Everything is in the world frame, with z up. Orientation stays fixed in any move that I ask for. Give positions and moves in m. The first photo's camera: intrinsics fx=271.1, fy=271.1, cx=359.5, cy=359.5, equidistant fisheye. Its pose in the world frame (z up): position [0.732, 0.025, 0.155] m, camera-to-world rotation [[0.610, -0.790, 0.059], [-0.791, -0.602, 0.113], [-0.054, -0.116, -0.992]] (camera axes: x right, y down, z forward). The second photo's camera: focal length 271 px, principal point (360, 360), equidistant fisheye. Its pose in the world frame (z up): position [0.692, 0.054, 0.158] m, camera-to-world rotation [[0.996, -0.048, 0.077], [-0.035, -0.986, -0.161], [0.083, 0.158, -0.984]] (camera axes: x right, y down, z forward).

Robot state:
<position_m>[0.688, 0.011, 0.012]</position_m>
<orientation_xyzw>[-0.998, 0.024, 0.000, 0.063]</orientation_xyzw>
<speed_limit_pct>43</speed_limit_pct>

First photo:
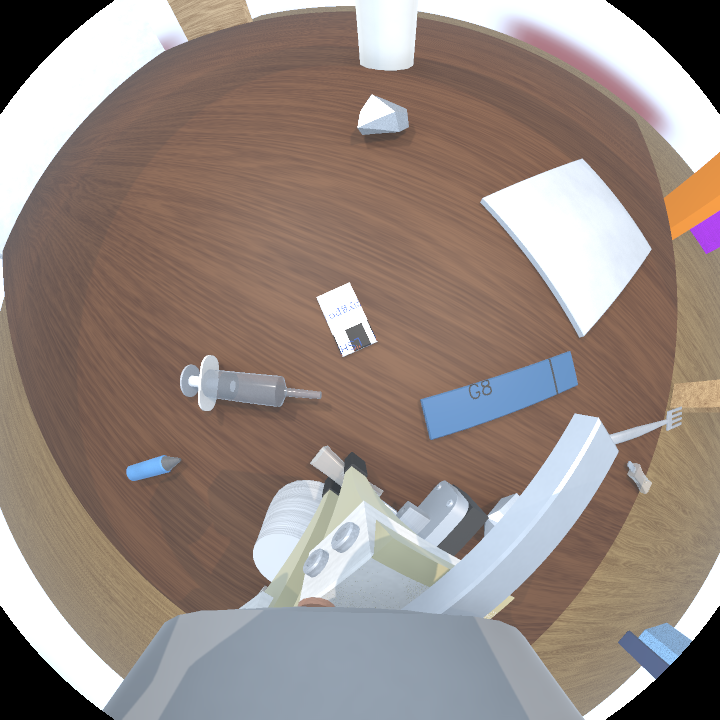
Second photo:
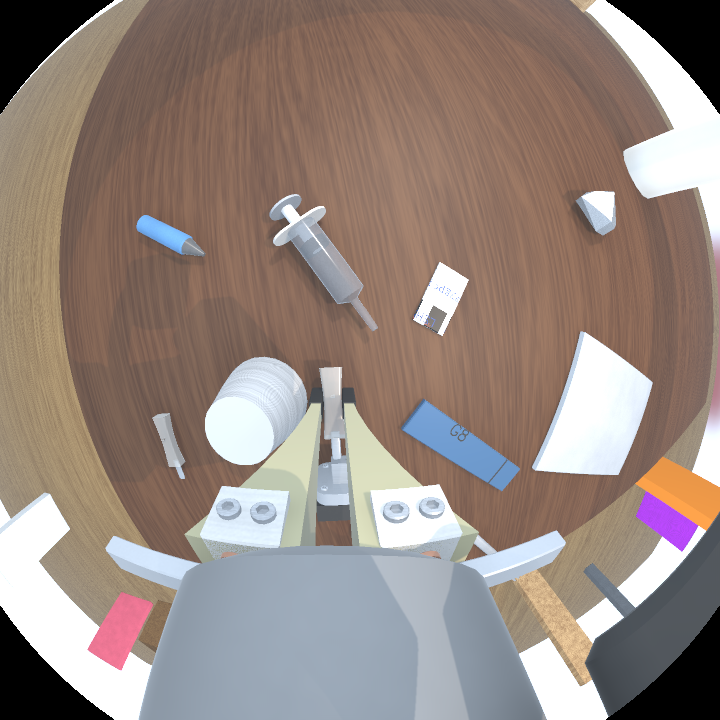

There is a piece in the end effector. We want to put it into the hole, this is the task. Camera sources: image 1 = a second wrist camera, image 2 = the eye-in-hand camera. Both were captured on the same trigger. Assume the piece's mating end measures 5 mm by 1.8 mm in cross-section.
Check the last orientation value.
[-0.998, 0.024, 0.000, 0.063]

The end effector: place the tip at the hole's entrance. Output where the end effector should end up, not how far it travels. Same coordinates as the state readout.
[0.691, 0.008, 0.009]
